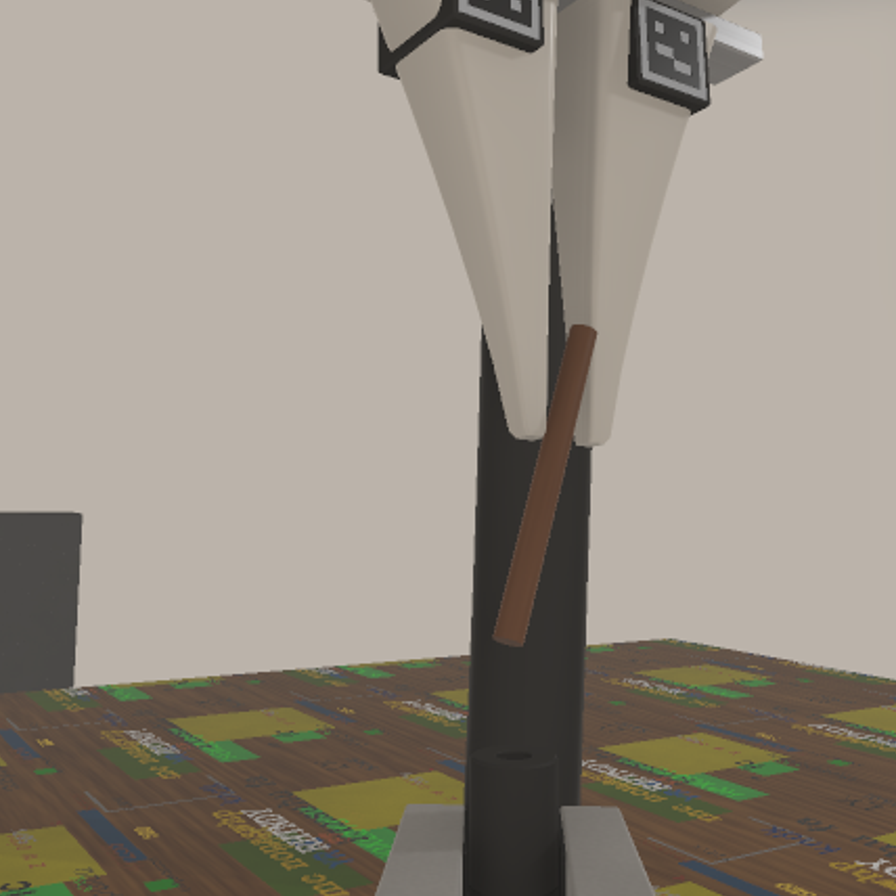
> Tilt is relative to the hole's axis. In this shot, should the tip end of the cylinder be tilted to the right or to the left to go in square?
It should be tilted to the right.
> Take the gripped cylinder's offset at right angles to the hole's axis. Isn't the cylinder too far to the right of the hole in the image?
No
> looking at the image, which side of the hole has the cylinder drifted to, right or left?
left
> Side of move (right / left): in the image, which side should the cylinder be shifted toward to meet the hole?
Right
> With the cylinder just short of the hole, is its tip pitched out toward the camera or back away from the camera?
Out toward the camera
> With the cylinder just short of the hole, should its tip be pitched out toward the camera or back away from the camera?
Back away from the camera
